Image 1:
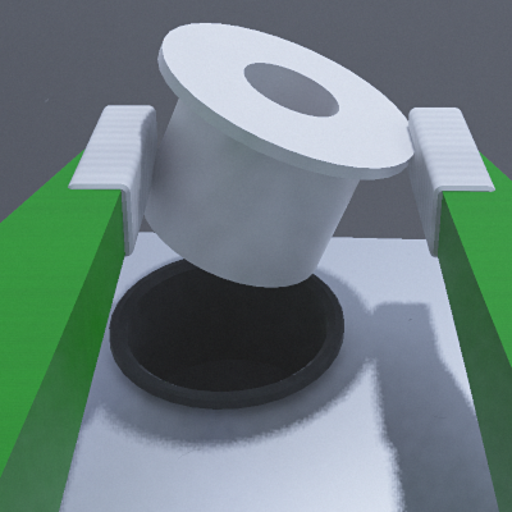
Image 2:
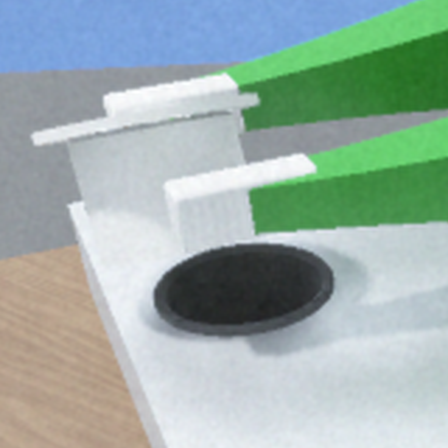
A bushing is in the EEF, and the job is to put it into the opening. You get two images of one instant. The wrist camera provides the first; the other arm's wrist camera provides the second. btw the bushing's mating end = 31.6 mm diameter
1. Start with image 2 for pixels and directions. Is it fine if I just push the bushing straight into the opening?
Not yet. Tilt the bushing's tail end 4° right and 21° closer to the camera, pivoting on its bottom. Move the bushing 10.6 mm right and 1.9 mm farther from the camera. Then slide it straight in.
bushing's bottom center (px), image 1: (231, 222)
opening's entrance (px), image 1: (227, 315)
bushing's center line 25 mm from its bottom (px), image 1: (289, 95)
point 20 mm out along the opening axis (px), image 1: (225, 205)
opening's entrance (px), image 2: (243, 282)
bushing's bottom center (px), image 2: (182, 248)
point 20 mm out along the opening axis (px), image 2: (228, 192)
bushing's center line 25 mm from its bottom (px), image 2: (148, 119)
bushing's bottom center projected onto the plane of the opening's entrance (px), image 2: (192, 294)
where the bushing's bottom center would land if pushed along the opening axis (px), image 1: (232, 276)
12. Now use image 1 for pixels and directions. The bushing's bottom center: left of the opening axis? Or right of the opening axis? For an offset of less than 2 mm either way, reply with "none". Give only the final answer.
none
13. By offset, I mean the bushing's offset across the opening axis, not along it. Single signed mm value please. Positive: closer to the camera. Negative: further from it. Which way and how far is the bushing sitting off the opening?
-10.7
